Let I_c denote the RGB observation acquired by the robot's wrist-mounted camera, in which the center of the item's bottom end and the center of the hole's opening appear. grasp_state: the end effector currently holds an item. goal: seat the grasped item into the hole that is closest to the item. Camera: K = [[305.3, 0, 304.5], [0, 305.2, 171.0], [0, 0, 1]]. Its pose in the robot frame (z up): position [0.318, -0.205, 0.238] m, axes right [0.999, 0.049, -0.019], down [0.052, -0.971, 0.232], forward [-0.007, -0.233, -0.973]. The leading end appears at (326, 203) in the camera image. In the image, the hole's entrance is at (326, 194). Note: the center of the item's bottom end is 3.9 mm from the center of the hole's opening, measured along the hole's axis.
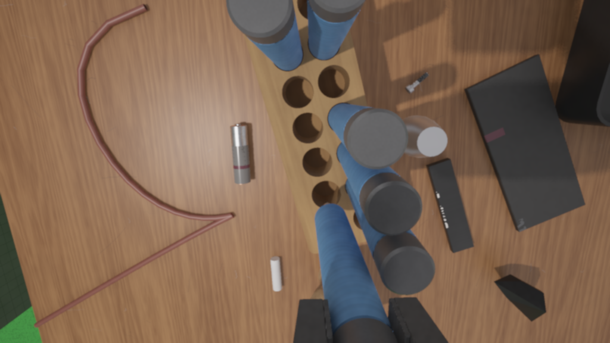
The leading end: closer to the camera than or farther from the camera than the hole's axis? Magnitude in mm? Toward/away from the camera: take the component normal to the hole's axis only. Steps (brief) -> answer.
Leading end at (326, 203), hole at (326, 194)
Gap along the axis ≈ 3.9 mm
Pushed straight in, it lands at (326, 201)
Its miss has a component of 6.6 px farther from the camera
Scale that way ≈ 1.4 px/mm
Offset = 6.6 / 1.4 = 4.7 mm
So: Farther, 4.7 mm
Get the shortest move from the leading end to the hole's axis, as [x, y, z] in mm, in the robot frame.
[-0.4, 4.7, 0.0]
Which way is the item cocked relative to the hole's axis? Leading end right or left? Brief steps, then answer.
Leading end at (326, 203)
50 mm back along its center line: (335, 235)
If it were straight, that would be at (331, 236)
The difference has a component of 3.4 px right
At about 1.97 px/mm, that's 3.4 / 1.97 = 1.7 mm
Its back end leans asin(1.7 / 50) = 2° that way, so its leading end points left
So: Left
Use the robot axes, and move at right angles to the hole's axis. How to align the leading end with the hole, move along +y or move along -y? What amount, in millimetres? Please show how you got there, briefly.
Move right ≈ 0.6 mm, along [0.98, 0.21, 0.00]
Move farther from the camera ≈ -4.7 mm, along [0.21, -0.98, 0.00]
y: 0.6 × 0.21 + -4.7 × -0.98 = 4.7 mm
So: +y, 4.7 mm
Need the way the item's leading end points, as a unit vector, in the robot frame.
[-0.03, 0.00, -1.00]
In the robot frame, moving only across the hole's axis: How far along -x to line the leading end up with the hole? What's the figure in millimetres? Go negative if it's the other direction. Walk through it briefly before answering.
Move right ≈ 0.6 mm, along [0.98, 0.21, 0.00]
Move farther from the camera ≈ -4.7 mm, along [0.21, -0.98, 0.00]
x: 0.6 × 0.98 + -4.7 × 0.21 = -0.4 mm
So: 0.4
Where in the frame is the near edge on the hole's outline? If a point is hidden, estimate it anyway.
(324, 180)
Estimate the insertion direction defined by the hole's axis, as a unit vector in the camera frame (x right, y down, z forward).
[0.02, -0.23, 0.97]
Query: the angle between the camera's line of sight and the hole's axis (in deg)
18 degrees
